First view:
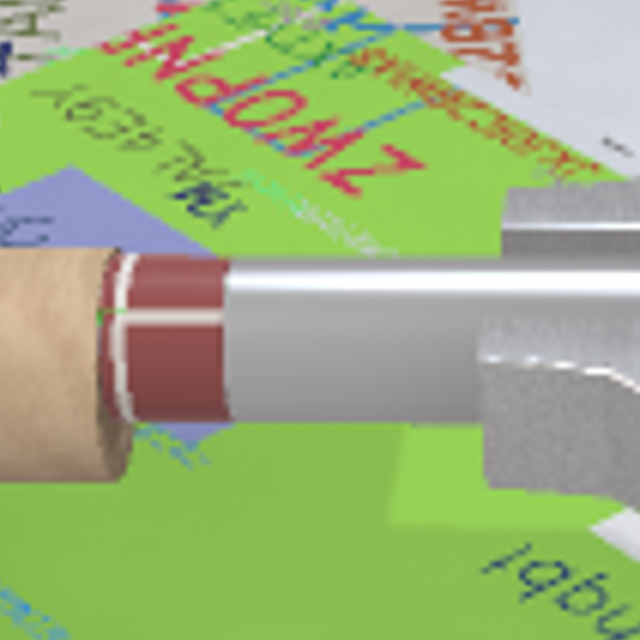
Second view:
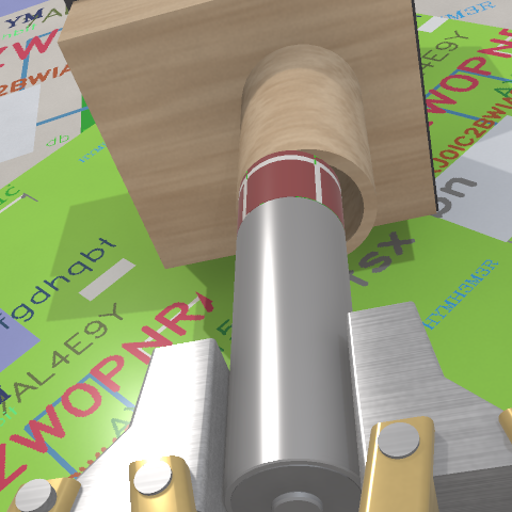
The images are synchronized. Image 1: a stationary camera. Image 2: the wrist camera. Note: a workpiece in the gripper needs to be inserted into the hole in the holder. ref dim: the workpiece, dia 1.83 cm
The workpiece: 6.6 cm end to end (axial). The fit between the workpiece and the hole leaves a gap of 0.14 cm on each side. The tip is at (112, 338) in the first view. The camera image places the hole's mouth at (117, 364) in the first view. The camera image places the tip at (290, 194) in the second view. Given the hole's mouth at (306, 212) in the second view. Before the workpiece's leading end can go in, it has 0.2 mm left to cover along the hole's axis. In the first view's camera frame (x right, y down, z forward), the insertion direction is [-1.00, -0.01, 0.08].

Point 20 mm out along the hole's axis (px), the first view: (297, 365)
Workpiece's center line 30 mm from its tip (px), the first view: (384, 339)
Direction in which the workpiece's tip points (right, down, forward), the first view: [-1.00, -0.01, 0.08]
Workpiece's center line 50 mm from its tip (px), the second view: (294, 410)
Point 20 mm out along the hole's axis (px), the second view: (309, 284)
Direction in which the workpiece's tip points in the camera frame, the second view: [0.00, -0.76, 0.65]
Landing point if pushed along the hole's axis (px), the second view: (289, 193)
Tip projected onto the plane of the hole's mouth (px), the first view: (110, 338)
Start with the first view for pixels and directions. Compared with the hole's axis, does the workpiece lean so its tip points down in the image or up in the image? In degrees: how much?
0°
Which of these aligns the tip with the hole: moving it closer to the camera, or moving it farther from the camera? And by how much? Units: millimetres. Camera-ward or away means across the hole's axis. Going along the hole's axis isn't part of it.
Farther, 4.1 mm
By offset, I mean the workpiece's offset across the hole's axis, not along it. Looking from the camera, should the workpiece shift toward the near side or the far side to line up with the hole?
Far side
